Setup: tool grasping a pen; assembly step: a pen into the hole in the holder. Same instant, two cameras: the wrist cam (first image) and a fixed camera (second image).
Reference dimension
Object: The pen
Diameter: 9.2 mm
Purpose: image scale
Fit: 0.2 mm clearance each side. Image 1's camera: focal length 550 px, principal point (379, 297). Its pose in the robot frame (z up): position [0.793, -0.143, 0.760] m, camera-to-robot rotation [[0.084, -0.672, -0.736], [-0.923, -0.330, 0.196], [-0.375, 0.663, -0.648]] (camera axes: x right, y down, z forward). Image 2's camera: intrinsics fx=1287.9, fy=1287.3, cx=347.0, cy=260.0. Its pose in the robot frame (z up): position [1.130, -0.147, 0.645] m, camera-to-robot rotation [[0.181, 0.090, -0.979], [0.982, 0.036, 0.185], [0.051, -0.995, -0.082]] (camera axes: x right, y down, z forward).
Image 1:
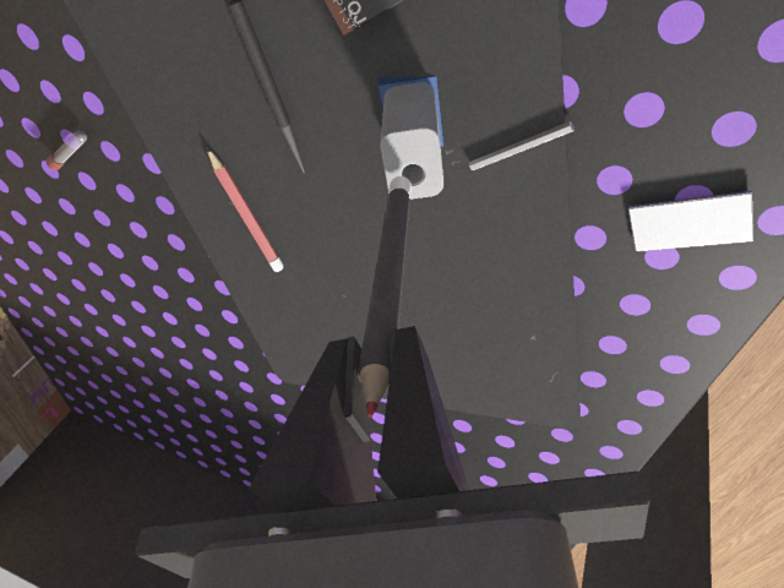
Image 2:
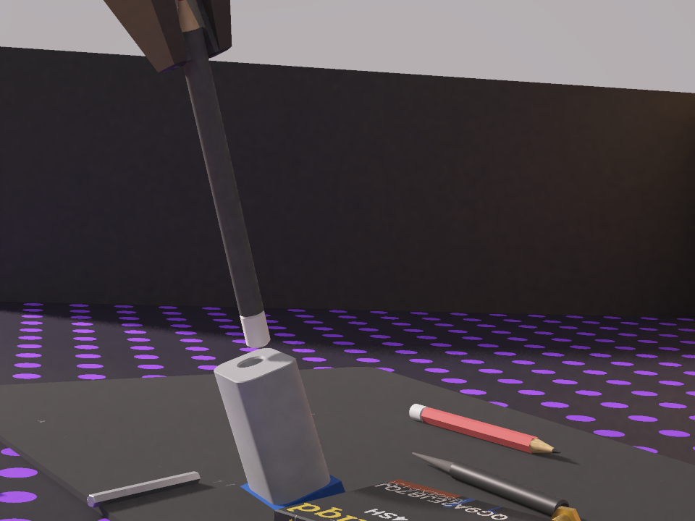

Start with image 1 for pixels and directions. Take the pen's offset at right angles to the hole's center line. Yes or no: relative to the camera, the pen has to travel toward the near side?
Yes
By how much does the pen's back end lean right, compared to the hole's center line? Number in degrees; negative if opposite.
-2
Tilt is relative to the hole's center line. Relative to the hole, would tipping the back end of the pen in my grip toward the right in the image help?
Yes
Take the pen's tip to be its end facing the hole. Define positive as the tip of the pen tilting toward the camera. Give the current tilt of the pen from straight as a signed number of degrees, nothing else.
-8
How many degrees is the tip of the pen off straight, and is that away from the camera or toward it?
8°, away from the camera
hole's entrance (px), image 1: (412, 174)
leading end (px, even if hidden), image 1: (400, 185)
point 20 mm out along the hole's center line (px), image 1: (413, 199)
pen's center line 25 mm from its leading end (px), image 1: (397, 210)
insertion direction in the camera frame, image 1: [0.04, -0.67, 0.74]
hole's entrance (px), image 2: (250, 361)
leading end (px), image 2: (258, 344)
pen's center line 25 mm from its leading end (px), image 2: (245, 283)
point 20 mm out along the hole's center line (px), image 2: (236, 312)
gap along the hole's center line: 4.8 mm
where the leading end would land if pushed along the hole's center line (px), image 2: (262, 355)
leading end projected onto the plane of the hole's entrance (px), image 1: (400, 179)
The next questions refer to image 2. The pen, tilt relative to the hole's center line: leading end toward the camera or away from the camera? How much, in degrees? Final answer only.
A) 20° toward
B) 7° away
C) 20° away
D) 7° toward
B
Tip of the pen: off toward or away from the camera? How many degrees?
Away, 7°
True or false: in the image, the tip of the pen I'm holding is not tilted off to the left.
False
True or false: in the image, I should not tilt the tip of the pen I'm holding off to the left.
True
